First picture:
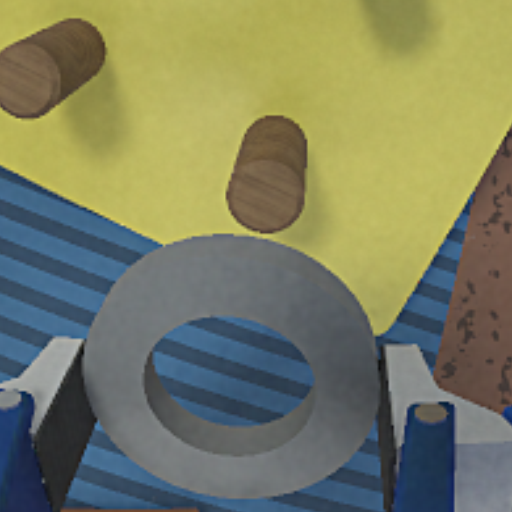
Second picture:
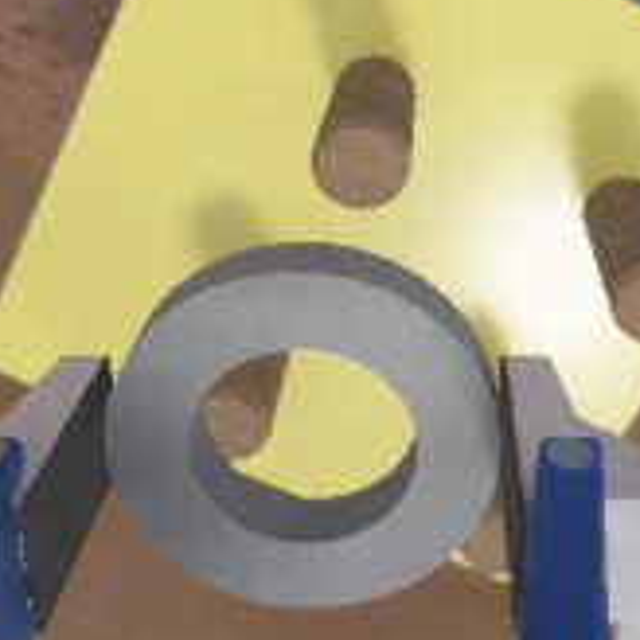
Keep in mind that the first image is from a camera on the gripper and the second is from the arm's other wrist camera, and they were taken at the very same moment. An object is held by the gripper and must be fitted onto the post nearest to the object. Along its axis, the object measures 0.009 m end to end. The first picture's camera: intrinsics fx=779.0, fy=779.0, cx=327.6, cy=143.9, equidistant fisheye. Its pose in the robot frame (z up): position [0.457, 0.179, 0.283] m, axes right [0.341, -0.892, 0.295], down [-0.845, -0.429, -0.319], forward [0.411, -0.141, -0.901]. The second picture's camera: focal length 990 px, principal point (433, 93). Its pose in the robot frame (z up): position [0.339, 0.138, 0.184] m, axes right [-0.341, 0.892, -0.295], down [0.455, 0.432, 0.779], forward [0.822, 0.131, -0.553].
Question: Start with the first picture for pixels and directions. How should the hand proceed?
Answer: It's lined up and straight, so slide it straight on.
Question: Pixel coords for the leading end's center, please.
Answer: (234, 362)
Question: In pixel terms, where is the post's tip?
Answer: (264, 200)
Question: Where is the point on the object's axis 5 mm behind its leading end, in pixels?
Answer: (231, 378)
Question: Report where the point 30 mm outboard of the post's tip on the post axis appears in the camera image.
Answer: (256, 246)
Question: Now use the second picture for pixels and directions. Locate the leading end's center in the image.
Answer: (311, 408)
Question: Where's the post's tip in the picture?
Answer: (359, 167)
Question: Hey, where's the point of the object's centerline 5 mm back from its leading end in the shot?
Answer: (306, 432)
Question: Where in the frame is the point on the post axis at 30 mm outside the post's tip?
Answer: (346, 229)
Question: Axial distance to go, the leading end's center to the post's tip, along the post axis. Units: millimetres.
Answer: 82.0 mm
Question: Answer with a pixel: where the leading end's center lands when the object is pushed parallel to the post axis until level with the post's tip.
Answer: (360, 172)
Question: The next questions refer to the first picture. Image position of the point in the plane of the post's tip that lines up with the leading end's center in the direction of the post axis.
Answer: (264, 195)
